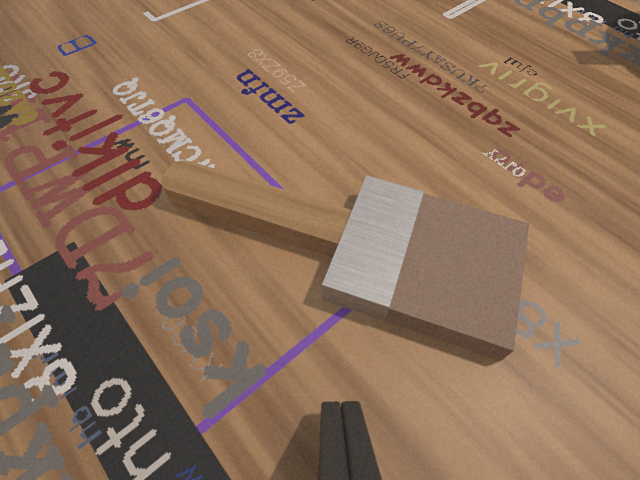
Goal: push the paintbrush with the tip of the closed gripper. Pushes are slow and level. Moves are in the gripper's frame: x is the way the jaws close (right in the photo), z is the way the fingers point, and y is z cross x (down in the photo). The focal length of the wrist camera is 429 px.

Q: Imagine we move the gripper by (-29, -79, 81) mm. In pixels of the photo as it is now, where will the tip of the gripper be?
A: (271, 159)

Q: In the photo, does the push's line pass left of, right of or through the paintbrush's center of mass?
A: Left of it

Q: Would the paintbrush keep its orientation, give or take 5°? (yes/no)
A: no
